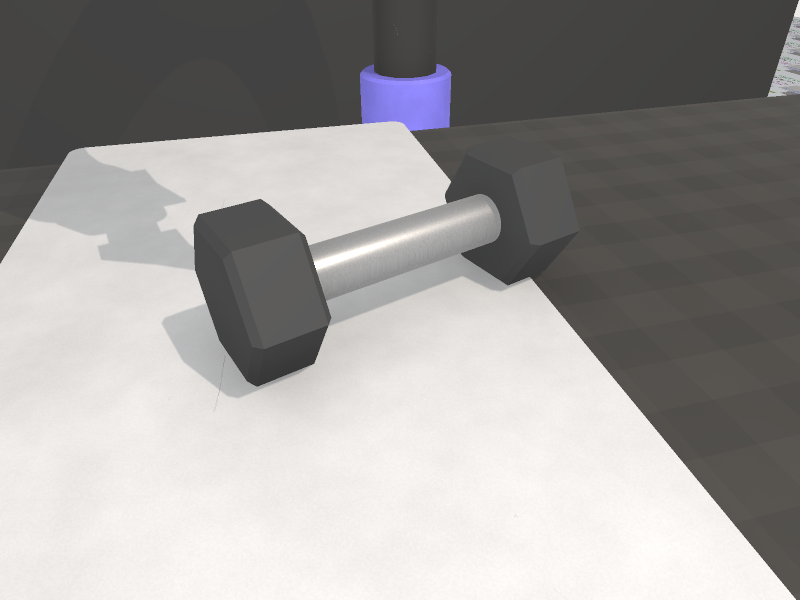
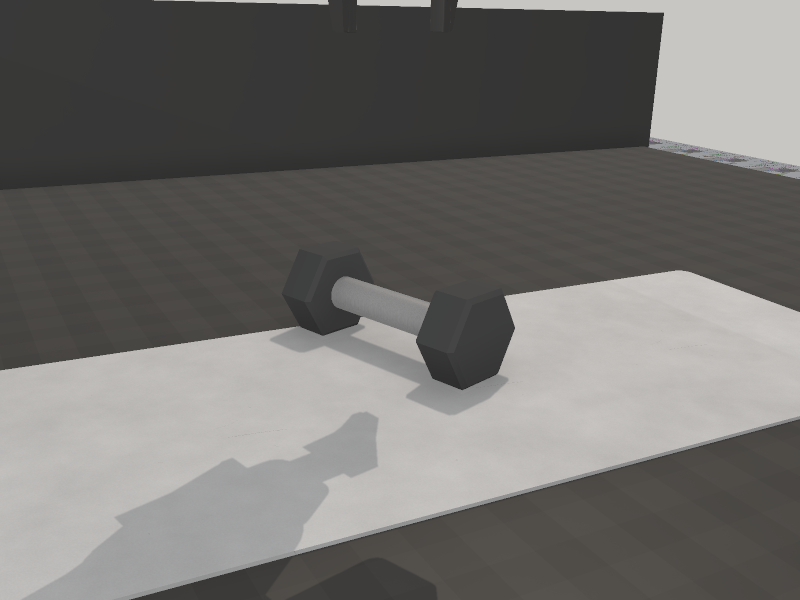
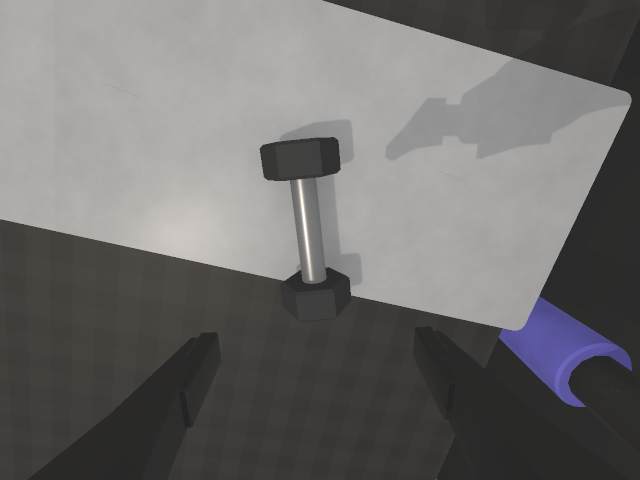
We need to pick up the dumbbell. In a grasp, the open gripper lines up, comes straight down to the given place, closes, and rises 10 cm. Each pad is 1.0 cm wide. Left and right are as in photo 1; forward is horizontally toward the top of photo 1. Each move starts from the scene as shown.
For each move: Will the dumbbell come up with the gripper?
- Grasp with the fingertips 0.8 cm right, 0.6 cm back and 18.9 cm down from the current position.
Yes.
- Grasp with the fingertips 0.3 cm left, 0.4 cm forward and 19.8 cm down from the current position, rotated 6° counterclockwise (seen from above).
Yes.
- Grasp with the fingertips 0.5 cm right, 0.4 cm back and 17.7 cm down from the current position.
No.
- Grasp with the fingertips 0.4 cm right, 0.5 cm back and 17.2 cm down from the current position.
No.
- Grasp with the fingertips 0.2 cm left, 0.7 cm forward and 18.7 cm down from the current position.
Yes.
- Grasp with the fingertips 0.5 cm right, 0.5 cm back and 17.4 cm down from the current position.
No.
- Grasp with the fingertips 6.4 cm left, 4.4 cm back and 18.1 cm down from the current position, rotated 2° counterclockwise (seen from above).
No.
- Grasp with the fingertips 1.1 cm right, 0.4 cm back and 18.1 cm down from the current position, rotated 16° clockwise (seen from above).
No.
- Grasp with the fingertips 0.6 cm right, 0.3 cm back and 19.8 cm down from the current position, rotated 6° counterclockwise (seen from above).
Yes.
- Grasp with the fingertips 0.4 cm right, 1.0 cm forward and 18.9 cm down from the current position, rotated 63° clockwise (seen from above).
No.
